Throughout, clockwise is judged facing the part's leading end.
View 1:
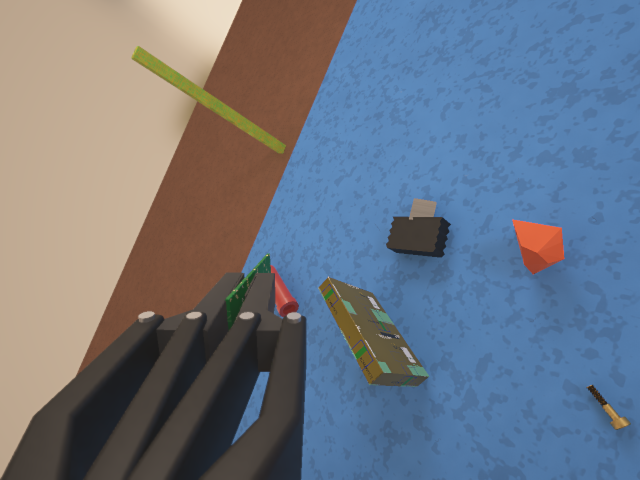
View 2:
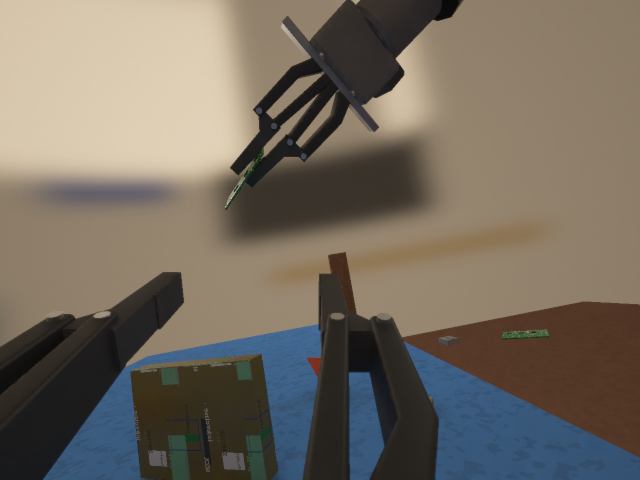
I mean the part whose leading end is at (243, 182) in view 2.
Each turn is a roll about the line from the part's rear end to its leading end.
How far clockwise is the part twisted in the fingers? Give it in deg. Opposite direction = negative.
-9

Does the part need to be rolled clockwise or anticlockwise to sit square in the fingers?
Clockwise
